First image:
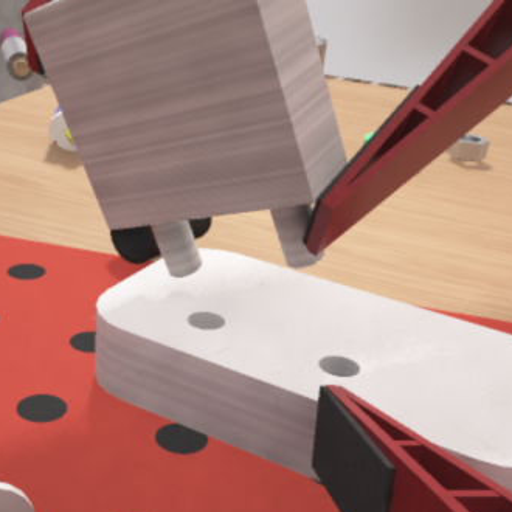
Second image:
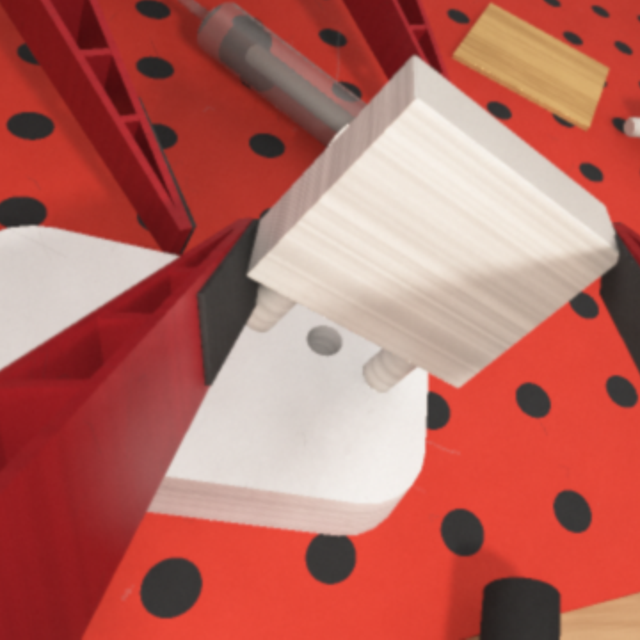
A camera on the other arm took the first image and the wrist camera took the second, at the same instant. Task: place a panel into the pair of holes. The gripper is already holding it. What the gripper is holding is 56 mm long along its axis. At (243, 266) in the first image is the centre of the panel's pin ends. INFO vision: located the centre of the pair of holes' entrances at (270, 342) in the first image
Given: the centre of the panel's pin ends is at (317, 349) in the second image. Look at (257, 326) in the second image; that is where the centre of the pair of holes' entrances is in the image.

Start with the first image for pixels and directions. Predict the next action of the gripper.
Tilt the panel's upper end 23.4 deg right, pivoting on its tip. Move the panel 6.9 mm right and 12.6 mm closer to the camera. Then guide it straight in.
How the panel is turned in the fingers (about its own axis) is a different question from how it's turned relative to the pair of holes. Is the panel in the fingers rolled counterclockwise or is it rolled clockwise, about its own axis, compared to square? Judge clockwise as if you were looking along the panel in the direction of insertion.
counterclockwise
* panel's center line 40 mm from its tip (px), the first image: (175, 62)
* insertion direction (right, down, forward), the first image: [-0.05, 0.85, 0.52]
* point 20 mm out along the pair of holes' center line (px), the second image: (276, 266)
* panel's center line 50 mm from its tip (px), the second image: (498, 183)
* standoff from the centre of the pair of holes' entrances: 9.2 mm
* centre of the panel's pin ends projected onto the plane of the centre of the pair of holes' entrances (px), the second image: (306, 374)
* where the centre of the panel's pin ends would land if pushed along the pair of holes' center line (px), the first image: (238, 308)
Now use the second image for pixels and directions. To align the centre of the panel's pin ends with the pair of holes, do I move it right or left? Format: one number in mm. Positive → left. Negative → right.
12.4
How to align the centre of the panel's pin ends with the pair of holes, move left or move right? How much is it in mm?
left, 12.4 mm
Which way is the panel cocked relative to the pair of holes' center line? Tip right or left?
left
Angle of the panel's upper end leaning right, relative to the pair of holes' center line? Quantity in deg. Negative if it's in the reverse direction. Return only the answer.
20.0
